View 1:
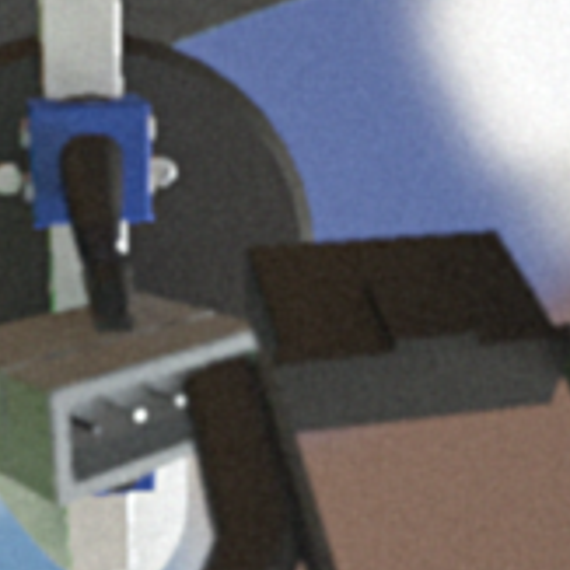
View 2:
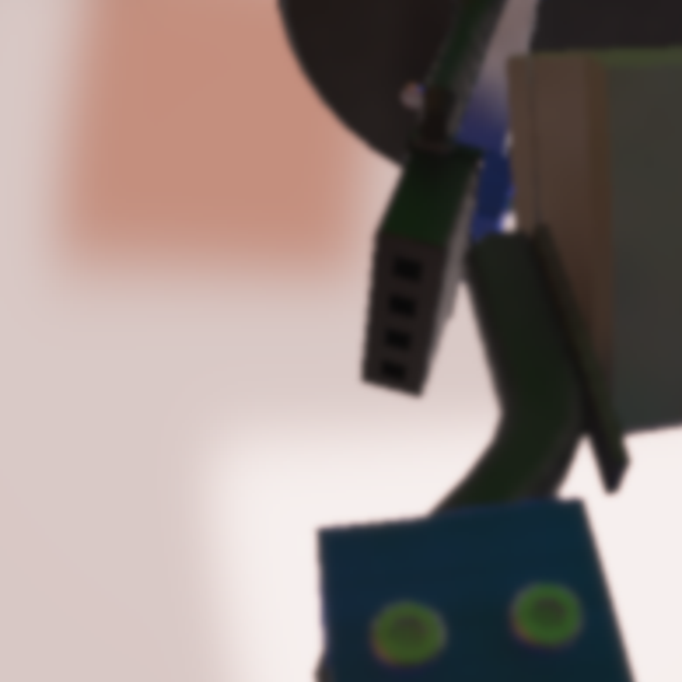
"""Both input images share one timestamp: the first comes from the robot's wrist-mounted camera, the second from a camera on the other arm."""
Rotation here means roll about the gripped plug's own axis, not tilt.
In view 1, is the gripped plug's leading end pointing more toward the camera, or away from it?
Away
